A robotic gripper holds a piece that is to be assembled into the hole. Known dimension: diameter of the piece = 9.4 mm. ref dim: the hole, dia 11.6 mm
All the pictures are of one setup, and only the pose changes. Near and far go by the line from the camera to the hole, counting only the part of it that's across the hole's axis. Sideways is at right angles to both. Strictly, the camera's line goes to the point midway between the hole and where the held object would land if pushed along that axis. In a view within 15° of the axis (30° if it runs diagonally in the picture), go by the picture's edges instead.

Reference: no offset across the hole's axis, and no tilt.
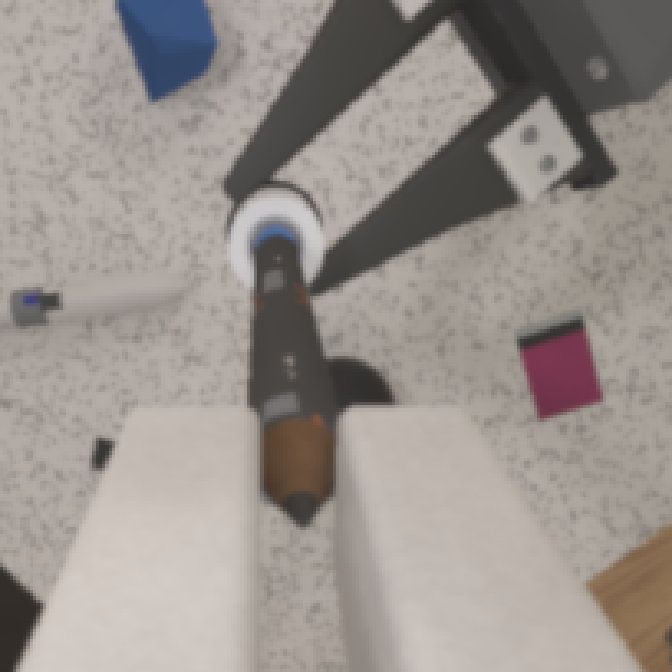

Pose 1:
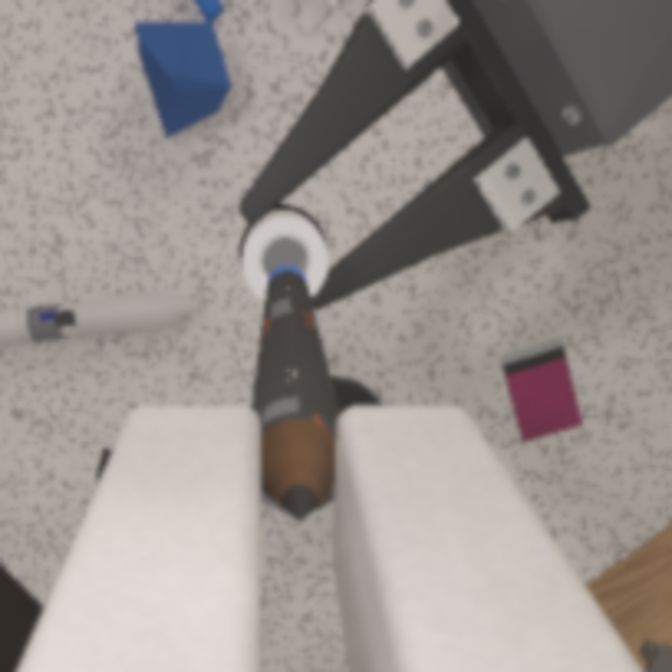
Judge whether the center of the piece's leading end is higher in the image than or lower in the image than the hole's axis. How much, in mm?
Lower, 2.5 mm

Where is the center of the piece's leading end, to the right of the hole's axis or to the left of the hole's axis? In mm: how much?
Left, 0.2 mm

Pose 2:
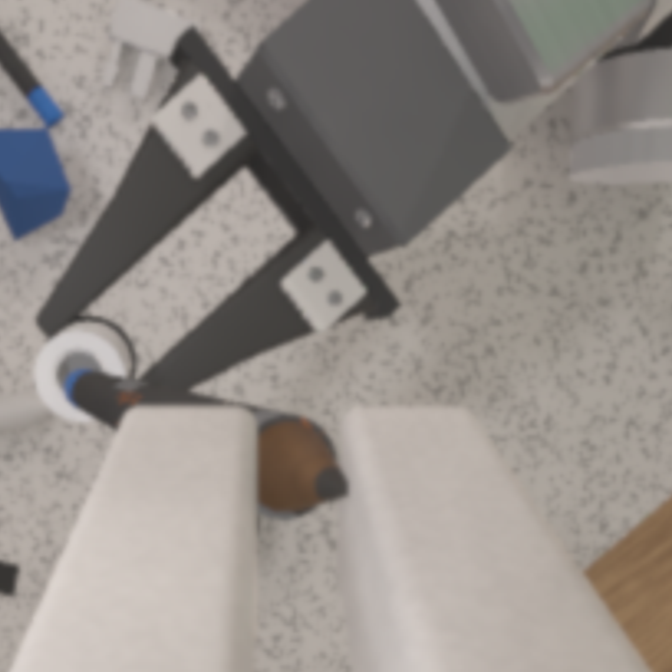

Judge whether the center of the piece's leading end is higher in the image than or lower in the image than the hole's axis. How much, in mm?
Lower, 1.0 mm

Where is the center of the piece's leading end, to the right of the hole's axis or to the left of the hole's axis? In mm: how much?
Right, 2.2 mm

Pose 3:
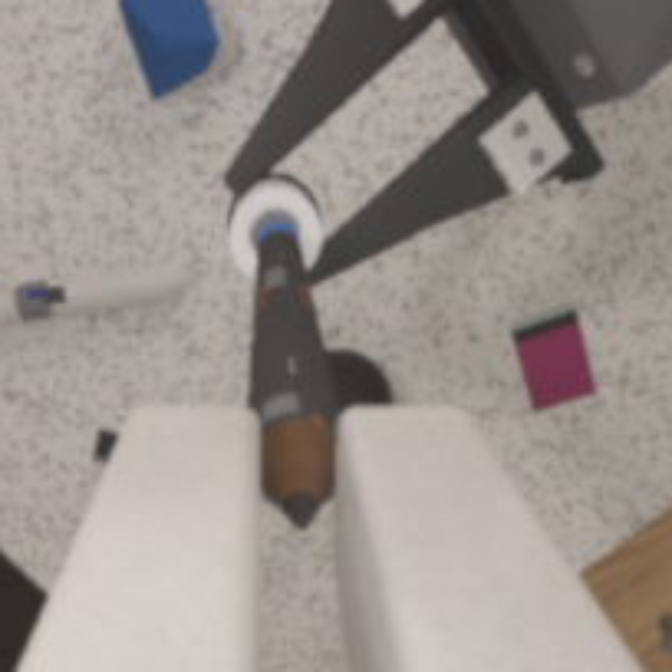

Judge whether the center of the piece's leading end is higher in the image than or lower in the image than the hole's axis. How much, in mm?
Lower, 0.2 mm

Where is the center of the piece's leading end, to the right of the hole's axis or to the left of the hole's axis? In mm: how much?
Right, 0.6 mm

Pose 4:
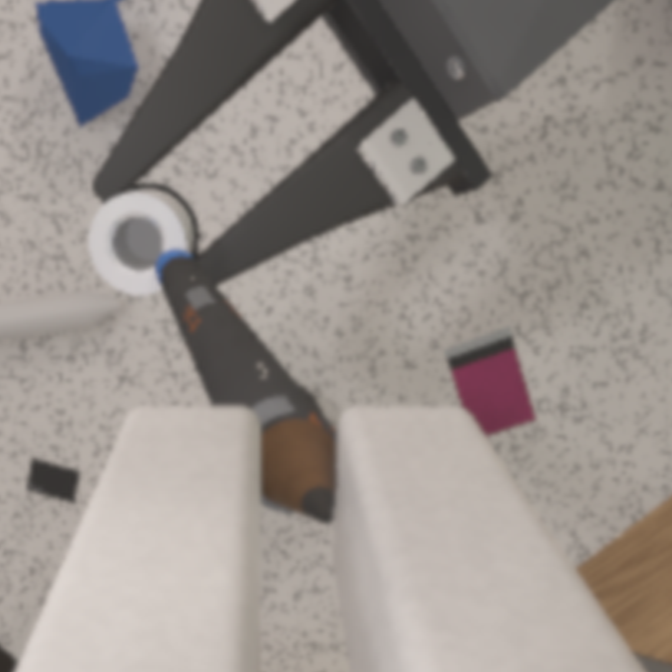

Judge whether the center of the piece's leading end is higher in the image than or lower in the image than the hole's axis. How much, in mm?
Lower, 5.2 mm

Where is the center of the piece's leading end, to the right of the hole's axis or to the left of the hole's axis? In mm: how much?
Right, 8.5 mm

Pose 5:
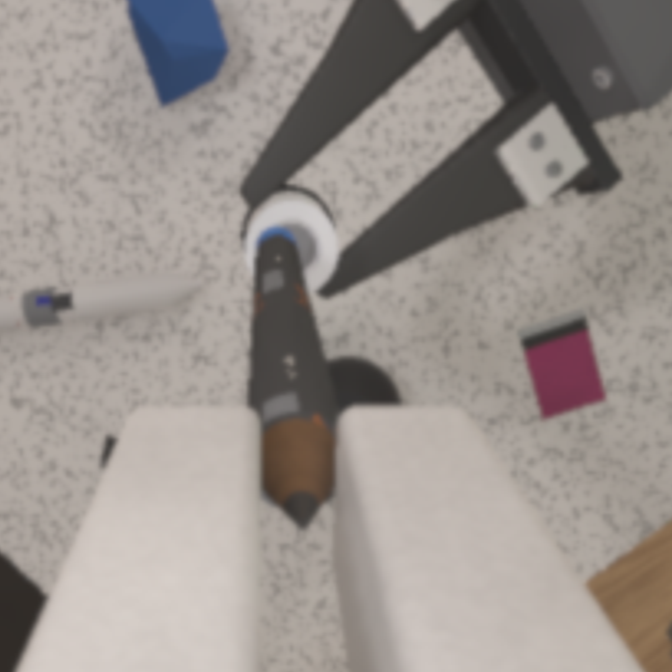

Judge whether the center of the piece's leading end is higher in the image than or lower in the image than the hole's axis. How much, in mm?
Higher, 1.5 mm

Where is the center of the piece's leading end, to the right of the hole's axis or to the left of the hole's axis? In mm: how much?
Left, 3.7 mm

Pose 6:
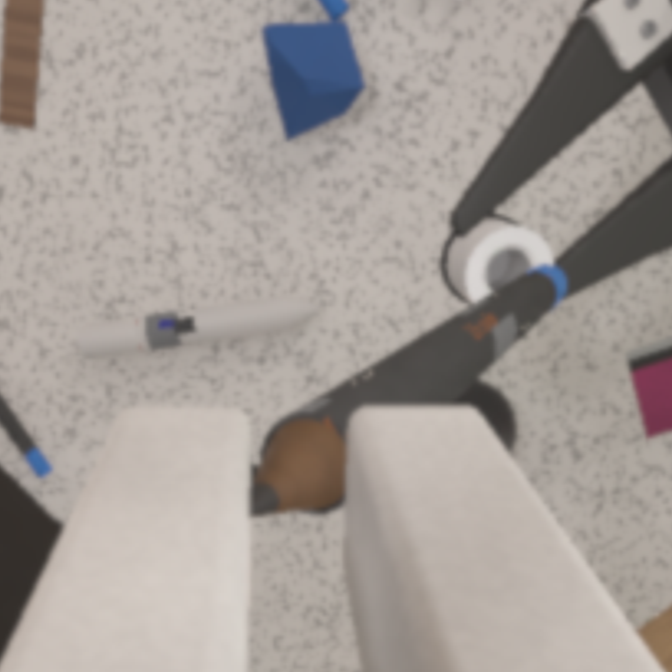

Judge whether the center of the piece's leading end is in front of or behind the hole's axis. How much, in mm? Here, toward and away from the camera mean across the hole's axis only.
In front, 1.4 mm

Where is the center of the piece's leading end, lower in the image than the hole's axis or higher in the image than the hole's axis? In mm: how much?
Higher, 1.0 mm

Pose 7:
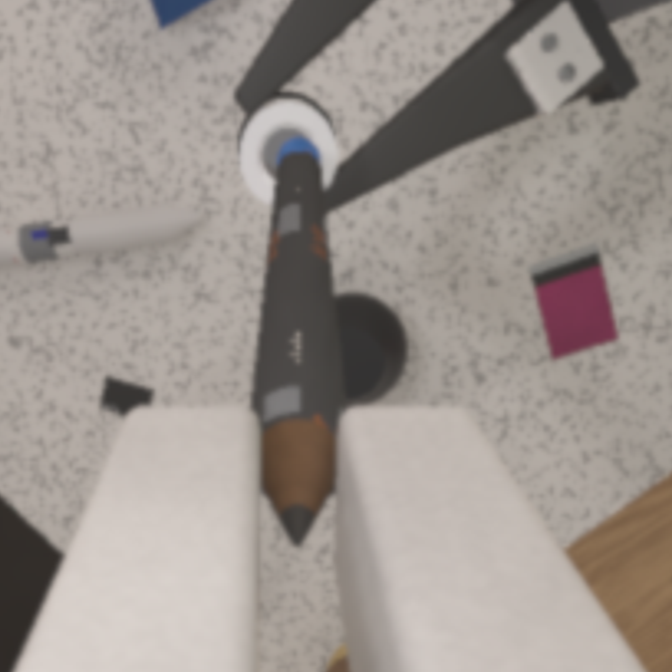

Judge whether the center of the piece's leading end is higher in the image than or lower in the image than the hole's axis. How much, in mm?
0.0 mm

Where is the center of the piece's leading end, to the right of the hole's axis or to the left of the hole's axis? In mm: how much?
Right, 2.2 mm
